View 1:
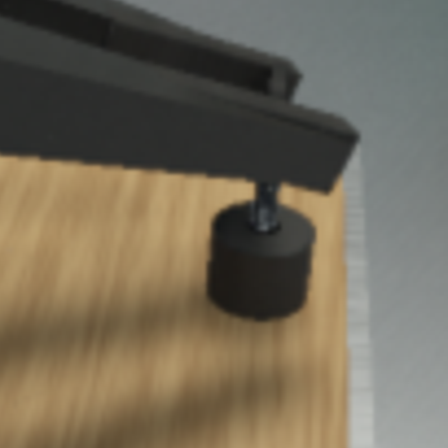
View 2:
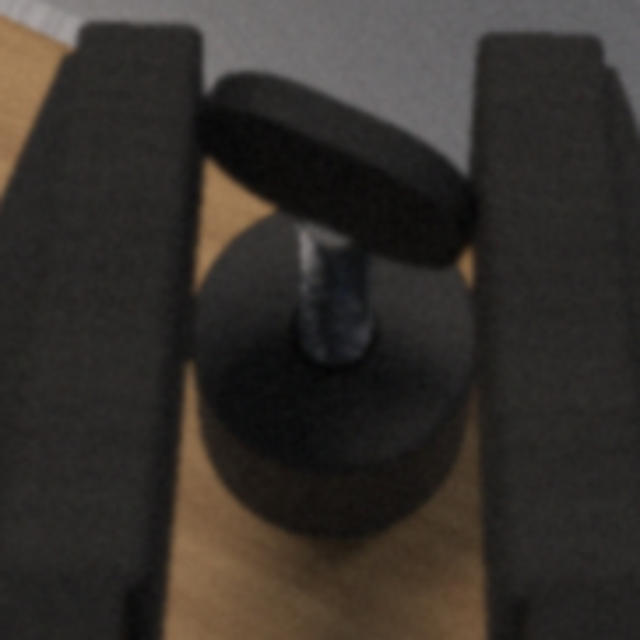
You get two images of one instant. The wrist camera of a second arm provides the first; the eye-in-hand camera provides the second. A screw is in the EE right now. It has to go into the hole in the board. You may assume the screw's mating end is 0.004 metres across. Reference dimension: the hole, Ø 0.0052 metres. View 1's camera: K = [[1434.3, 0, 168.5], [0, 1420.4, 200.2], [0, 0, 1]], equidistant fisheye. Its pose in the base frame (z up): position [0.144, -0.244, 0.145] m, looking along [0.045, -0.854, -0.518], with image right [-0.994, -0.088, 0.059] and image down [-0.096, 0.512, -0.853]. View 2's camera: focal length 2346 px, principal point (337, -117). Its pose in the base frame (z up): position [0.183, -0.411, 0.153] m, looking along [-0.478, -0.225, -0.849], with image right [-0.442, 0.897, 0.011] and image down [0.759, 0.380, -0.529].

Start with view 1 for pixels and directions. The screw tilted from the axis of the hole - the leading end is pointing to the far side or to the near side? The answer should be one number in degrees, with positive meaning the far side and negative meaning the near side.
0
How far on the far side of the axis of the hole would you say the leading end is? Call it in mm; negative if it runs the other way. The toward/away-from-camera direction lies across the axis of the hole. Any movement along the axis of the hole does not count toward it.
-0.1
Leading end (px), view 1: (263, 224)
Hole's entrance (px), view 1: (263, 226)
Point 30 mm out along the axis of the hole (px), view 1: (283, 51)
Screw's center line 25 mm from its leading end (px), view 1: (279, 79)
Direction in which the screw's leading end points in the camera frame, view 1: [-0.06, 0.86, 0.52]
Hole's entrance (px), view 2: (334, 330)
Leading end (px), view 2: (334, 330)
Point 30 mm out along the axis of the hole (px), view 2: (341, 86)
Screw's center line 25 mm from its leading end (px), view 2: (338, 132)
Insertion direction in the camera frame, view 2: [-0.01, 0.53, 0.85]
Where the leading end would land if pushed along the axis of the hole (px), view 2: (334, 332)
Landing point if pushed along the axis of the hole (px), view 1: (263, 226)
